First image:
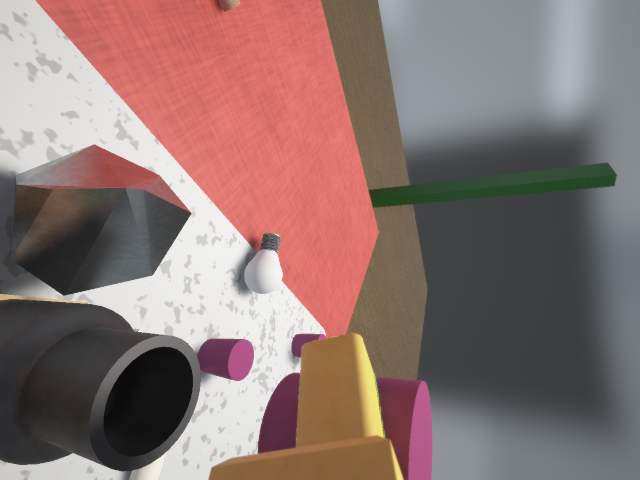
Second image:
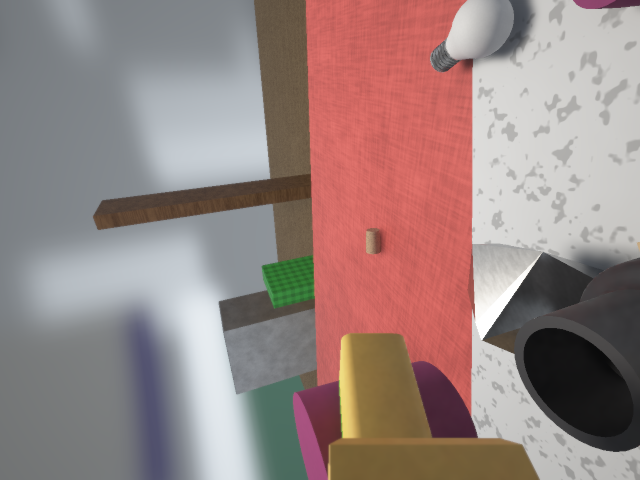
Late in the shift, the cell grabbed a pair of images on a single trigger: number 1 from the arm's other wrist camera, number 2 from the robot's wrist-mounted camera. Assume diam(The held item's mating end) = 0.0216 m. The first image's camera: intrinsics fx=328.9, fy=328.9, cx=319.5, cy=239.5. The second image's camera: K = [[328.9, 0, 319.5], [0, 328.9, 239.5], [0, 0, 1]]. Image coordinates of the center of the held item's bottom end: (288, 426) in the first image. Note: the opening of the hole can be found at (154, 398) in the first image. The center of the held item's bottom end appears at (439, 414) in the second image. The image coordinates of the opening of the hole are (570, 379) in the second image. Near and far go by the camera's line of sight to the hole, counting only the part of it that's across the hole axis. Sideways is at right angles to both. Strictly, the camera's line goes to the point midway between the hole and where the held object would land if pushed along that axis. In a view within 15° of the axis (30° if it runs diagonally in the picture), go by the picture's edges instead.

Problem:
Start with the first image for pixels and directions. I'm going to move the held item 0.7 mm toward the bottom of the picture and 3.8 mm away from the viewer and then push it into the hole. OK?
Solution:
Not yet. That move goes the wrong way. Move the held item 0.7 mm toward the bottom of the picture and 3.8 mm toward the viewer. Then guide it straight in.
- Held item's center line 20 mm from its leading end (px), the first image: (392, 451)
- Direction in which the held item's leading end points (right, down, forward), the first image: [-0.90, 0.04, 0.44]
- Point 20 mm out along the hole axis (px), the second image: (498, 410)
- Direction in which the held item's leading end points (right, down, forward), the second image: [0.94, -0.18, 0.30]
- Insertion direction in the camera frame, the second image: [0.94, -0.18, 0.30]
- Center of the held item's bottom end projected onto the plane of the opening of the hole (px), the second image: (566, 362)
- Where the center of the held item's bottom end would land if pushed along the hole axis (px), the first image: (167, 398)
